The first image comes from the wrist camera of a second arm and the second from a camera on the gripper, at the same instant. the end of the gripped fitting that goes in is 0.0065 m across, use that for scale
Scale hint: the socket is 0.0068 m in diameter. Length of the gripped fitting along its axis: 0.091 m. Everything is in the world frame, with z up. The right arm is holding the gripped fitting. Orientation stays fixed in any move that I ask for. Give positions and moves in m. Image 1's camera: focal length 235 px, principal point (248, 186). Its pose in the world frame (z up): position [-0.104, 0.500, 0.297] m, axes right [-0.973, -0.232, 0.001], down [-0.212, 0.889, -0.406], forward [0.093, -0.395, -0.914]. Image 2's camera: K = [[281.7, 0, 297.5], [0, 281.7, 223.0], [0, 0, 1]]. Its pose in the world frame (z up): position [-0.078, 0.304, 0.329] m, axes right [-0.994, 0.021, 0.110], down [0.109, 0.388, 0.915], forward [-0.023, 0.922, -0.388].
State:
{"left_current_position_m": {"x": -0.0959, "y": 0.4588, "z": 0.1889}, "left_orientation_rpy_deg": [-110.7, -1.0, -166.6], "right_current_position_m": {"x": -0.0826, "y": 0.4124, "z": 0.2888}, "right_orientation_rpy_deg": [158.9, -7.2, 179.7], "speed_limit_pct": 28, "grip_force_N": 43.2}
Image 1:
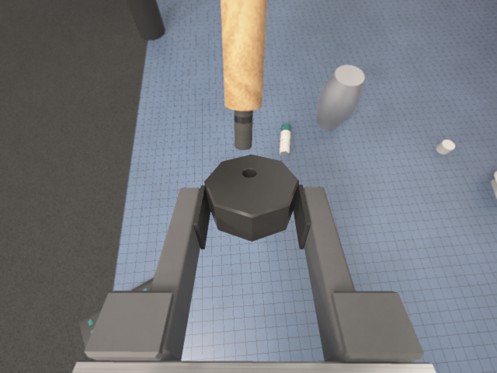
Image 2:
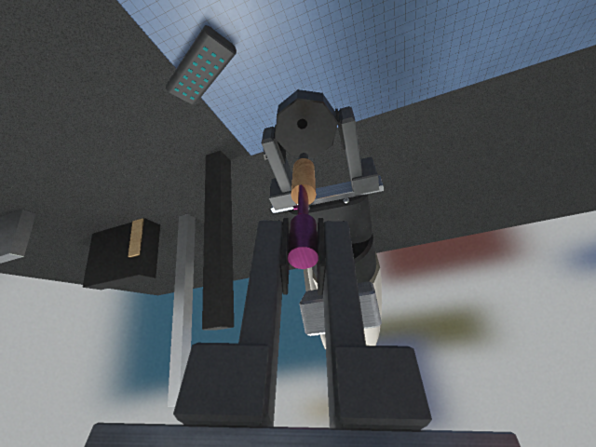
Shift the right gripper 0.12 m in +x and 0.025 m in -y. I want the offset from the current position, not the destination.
{"x": 0.1200, "y": -0.0250, "z": 0.0000}
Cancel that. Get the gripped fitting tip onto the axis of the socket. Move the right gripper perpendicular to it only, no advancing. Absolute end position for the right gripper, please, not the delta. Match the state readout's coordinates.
{"x": -0.0821, "y": 0.4014, "z": 0.2839}
